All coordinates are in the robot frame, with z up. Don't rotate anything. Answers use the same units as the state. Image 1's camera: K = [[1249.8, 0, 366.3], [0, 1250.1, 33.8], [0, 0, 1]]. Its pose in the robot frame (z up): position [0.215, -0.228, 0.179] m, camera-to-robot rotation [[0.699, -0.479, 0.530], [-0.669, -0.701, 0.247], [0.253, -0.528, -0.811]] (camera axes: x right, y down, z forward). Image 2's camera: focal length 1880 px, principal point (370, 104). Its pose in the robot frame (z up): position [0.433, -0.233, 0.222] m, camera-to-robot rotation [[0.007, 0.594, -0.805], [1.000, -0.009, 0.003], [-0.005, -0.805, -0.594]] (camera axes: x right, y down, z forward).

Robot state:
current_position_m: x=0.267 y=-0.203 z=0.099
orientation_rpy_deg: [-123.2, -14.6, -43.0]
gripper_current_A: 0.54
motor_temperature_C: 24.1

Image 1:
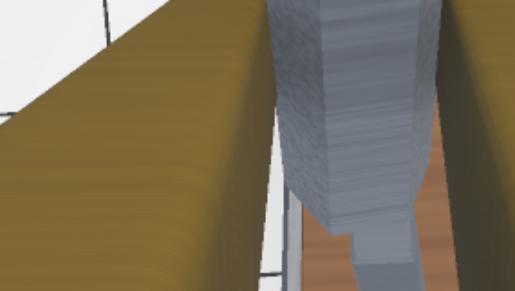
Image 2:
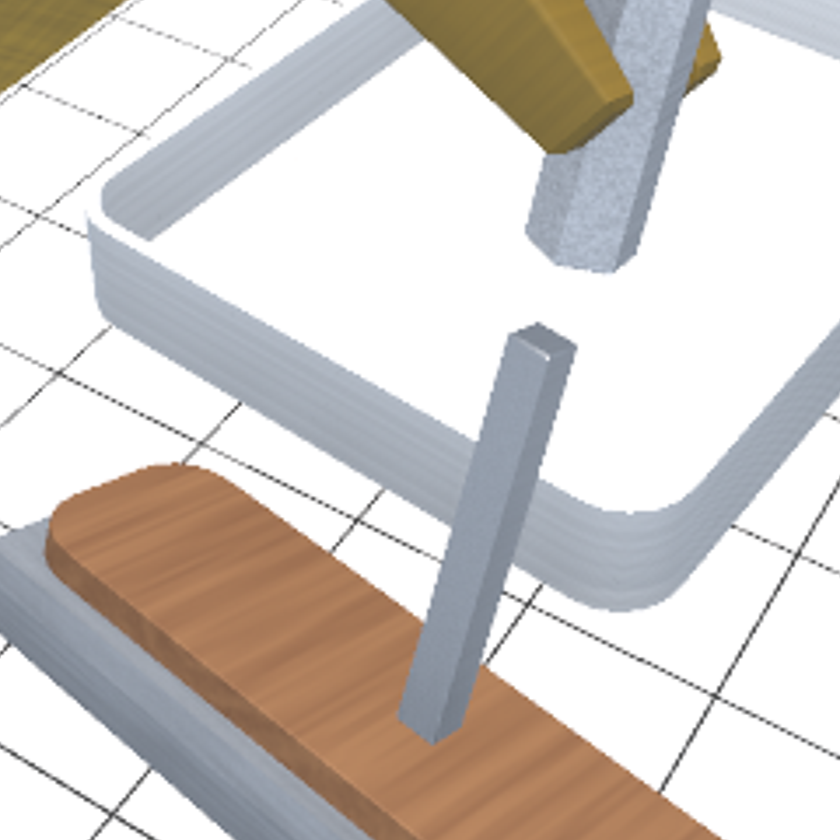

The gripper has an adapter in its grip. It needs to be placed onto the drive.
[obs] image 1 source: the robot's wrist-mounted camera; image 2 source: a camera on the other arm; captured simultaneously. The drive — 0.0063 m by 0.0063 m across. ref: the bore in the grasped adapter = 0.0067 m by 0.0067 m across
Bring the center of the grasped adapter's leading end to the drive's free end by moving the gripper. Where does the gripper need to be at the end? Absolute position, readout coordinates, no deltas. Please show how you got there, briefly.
Now at x=0.267 y=-0.203 z=0.099
Move by x=0.004 y=-0.004 z=-0.011
x: 0.267 + 0.004 = 0.271
y: -0.203 - 0.004 = -0.207
z: 0.099 - 0.011 = 0.088
Final answer: x=0.271 y=-0.207 z=0.088
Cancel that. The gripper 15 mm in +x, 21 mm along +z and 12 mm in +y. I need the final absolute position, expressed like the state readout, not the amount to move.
x=0.282 y=-0.191 z=0.120
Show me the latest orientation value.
[-123.2, -14.6, -43.0]
